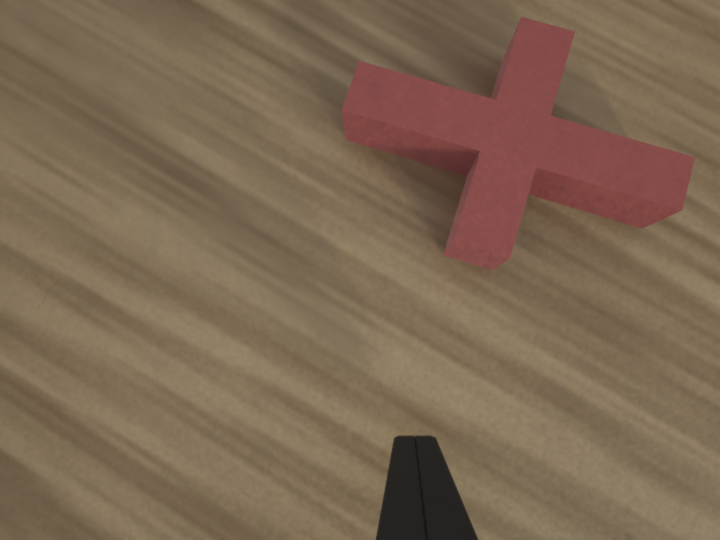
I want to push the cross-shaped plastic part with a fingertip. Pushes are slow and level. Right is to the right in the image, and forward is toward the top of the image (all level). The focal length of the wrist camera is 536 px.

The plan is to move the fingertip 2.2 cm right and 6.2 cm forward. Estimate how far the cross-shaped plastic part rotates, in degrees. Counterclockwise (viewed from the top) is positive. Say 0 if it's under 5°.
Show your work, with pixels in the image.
The push goes from (414, 444) to (490, 209).
In the image, it goes mostly up.
The center of mass is at (506, 147). Projected to the push's height, it's at (510, 142).
The push's line passes through the center of mass.
Pushing up, through the center of mass, slides it with almost no turn.
Answer: 0
